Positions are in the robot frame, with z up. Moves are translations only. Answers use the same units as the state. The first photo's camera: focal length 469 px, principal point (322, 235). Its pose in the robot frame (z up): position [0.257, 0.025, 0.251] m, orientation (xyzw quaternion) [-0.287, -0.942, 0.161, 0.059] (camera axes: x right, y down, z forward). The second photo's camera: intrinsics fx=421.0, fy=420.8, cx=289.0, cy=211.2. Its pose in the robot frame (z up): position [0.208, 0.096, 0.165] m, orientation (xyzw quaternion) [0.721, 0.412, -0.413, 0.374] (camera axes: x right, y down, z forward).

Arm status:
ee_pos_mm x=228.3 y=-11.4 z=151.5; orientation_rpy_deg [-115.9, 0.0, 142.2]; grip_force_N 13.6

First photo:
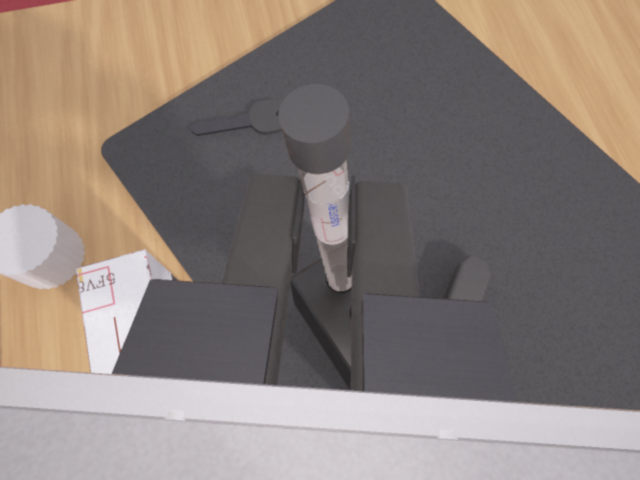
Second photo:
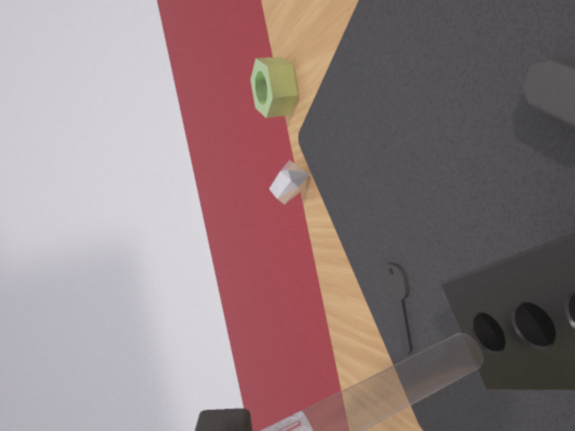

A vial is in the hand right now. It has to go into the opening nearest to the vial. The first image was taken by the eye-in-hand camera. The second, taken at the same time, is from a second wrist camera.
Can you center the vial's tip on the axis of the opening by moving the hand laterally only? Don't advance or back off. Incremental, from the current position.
x=-1.9 y=-1.9 z=0.0
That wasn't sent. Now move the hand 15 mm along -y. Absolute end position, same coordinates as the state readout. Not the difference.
x=228.3 y=-26.4 z=151.5
